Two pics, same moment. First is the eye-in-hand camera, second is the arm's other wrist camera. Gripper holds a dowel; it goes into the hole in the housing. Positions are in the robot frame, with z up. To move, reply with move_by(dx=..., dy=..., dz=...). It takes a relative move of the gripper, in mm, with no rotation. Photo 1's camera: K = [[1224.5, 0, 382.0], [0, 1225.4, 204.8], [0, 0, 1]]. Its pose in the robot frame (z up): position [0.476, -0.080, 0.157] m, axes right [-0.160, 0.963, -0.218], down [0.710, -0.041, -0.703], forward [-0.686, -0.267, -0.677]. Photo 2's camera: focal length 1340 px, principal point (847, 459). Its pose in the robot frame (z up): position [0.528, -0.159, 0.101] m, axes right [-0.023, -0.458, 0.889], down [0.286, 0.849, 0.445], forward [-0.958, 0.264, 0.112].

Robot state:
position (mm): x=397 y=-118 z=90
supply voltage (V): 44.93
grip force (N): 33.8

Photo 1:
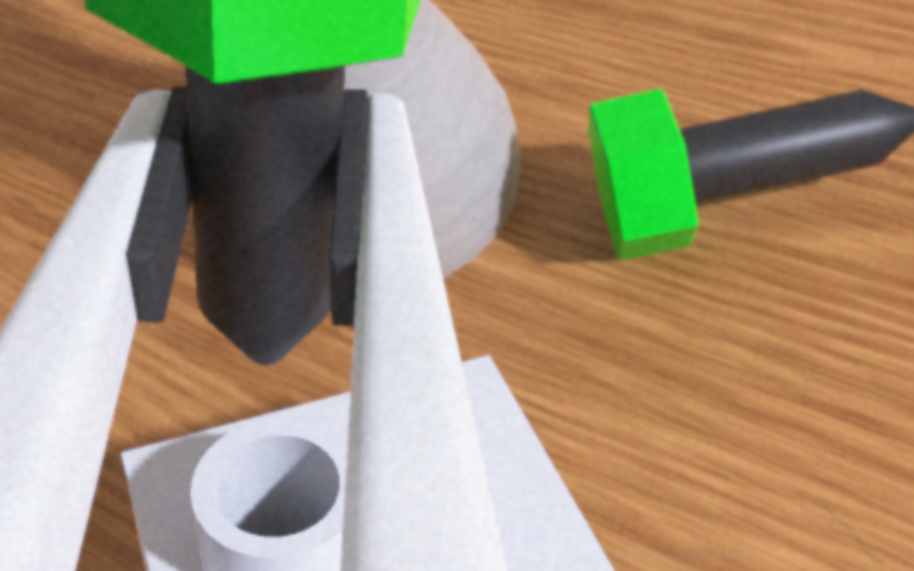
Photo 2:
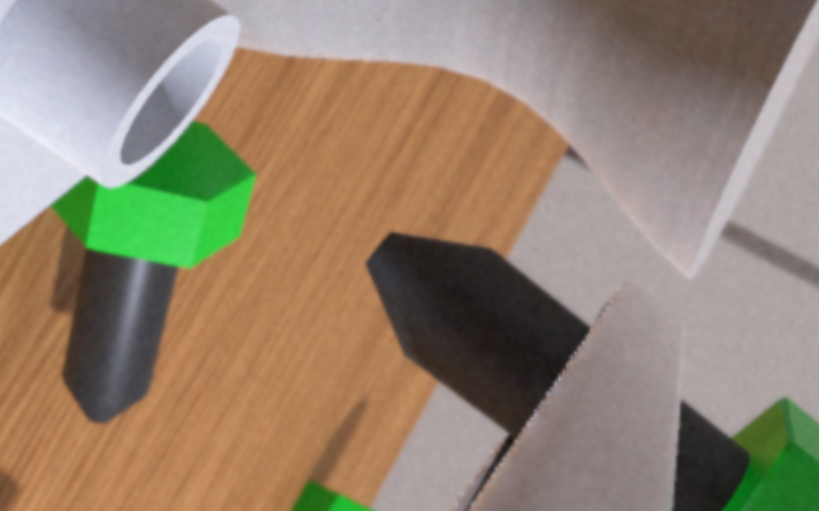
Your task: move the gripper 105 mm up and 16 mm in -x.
move_by(dx=-16, dy=0, dz=105)
